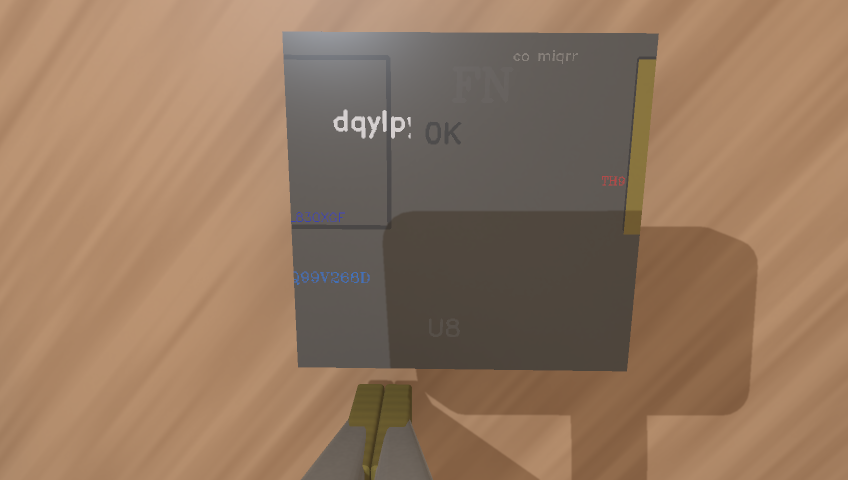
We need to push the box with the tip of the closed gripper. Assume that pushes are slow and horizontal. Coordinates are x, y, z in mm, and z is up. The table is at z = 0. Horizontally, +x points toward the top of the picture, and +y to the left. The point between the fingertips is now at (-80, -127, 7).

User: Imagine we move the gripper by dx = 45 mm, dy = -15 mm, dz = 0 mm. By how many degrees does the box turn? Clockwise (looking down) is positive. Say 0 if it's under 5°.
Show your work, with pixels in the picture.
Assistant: The push goes from (385, 422) to (455, 230).
In the picture, it goes mostly up.
The center of mass is at (462, 203).
The push's line passes through the center of mass.
Pushing up, through the center of mass, slides it with almost no turn.
Answer: 0

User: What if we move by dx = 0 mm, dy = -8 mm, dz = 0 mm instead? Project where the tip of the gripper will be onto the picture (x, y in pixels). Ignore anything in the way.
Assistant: (421, 422)
